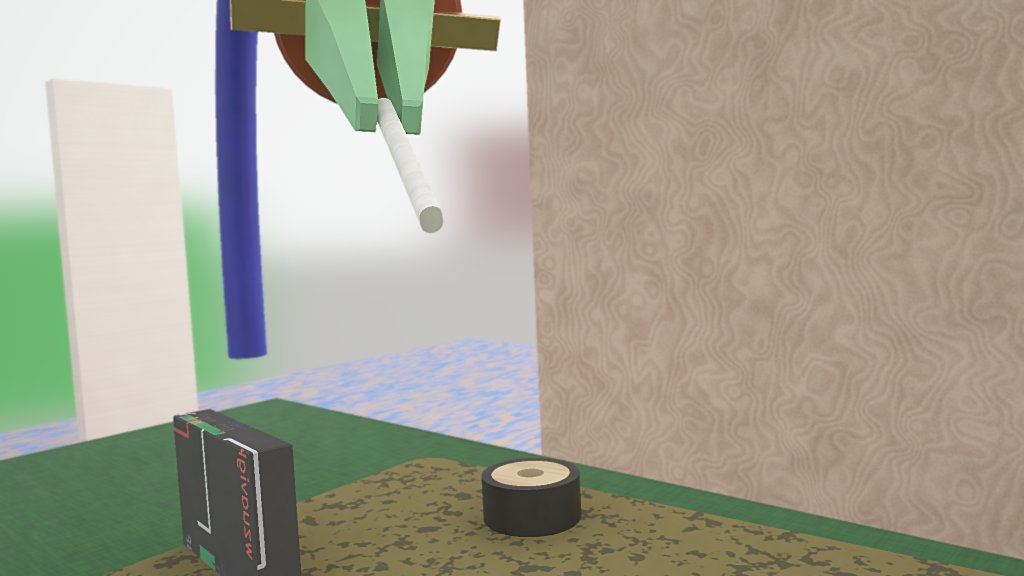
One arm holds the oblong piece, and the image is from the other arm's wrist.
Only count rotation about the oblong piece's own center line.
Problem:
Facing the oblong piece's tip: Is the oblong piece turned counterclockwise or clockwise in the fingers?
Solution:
Counterclockwise

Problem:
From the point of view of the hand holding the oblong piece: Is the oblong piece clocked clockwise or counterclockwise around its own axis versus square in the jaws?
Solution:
Clockwise
